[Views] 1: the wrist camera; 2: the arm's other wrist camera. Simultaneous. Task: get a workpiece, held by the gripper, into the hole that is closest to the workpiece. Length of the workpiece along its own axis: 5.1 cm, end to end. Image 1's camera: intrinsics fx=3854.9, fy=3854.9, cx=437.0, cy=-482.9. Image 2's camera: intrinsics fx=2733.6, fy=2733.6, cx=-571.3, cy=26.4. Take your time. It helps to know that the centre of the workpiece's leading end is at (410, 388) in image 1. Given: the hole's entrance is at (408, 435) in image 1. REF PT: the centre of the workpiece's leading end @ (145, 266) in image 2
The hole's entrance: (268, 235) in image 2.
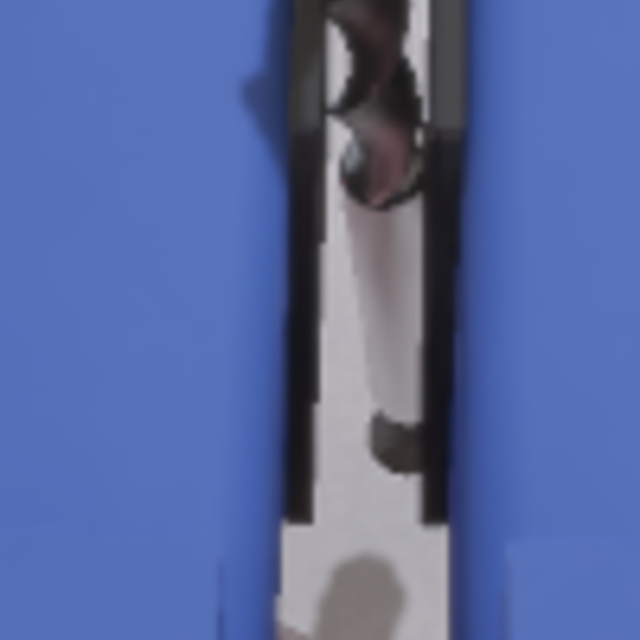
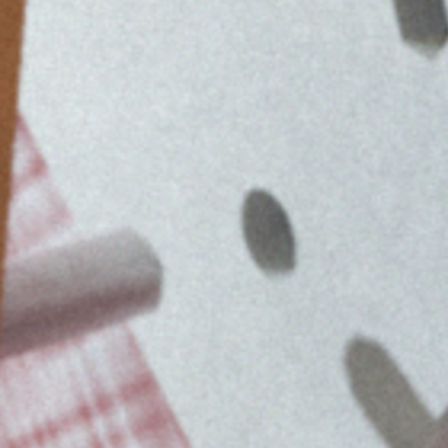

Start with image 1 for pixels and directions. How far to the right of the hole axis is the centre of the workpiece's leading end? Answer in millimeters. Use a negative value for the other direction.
0.0
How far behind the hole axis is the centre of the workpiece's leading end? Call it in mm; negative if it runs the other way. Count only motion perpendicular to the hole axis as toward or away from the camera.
0.0
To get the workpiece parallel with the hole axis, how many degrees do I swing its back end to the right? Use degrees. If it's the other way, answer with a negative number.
4
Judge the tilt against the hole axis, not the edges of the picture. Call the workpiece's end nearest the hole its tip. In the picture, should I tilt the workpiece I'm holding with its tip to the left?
Yes
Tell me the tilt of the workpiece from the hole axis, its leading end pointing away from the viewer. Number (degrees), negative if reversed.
0
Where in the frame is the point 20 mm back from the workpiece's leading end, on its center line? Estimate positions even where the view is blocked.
(386, 197)
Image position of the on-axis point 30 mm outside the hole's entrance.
(422, 149)
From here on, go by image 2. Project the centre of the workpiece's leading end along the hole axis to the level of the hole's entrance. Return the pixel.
(268, 234)
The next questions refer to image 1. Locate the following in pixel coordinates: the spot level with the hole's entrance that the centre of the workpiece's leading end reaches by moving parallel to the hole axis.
(408, 434)
